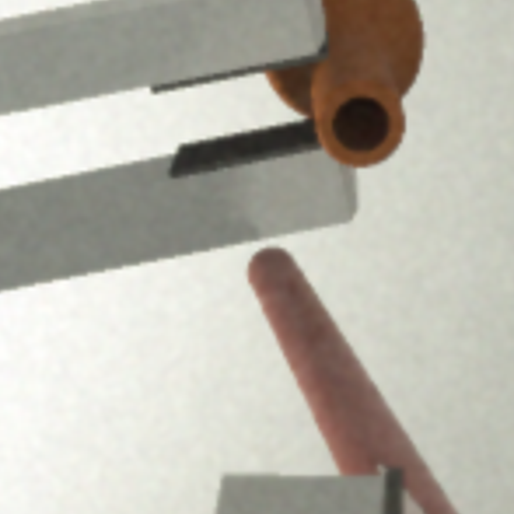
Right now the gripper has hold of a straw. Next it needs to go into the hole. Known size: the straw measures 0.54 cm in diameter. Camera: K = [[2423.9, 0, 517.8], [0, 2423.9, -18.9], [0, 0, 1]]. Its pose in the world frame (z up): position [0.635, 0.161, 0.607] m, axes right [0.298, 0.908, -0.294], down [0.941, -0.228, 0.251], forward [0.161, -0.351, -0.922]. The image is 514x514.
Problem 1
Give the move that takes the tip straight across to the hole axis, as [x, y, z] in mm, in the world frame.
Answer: [-11.8, 12.7, -5.8]

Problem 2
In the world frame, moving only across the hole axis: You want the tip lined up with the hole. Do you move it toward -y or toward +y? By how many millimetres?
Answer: +y, 13 mm

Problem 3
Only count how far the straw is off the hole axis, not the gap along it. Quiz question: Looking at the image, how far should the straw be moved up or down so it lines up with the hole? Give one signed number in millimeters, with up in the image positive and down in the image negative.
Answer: +15 mm

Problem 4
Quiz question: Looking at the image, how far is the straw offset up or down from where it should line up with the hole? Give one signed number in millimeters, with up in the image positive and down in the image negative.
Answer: -15 mm

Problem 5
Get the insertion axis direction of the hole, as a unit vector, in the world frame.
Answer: [0.00, -0.42, -0.91]

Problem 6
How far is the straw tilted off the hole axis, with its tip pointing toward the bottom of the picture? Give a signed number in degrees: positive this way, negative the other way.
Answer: 6

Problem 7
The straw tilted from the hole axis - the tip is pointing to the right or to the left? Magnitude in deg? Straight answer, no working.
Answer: left, 4°

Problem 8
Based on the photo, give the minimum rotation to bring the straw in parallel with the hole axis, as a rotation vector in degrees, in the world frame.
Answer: [6, 4, -2]

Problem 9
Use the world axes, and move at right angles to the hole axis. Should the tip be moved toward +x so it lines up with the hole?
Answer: no
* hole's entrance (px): (361, 124)
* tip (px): (272, 271)
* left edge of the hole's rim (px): (332, 125)
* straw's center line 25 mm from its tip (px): (292, 308)
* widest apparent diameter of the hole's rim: 58 px
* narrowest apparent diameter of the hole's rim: 56 px
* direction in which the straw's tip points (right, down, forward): [-0.18, -0.02, 0.98]

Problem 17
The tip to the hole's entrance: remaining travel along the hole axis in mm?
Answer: Can't tell exactly when looking along the axis: probably 0 to 23 mm. A side view would settle it.
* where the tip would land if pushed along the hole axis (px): (271, 266)
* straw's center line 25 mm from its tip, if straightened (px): (274, 336)
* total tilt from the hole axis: 7°
